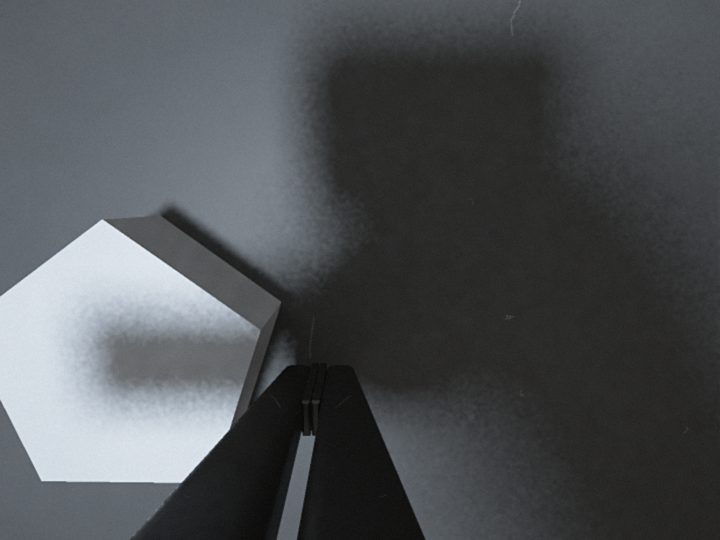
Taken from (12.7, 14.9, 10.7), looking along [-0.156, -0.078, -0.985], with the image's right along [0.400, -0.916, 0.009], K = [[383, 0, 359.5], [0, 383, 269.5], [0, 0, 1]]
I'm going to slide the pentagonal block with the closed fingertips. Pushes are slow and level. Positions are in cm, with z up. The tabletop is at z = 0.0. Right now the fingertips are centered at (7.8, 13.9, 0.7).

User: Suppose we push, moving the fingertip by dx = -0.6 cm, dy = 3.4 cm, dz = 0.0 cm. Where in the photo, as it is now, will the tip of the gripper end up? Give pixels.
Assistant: (195, 350)

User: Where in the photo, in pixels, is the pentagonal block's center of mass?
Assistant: (145, 352)

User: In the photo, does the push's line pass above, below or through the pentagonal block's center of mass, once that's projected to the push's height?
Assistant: Through it

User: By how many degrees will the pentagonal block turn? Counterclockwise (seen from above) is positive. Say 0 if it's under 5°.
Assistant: 0

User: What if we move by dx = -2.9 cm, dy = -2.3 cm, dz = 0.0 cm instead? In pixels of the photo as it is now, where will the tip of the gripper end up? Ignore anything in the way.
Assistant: (352, 490)
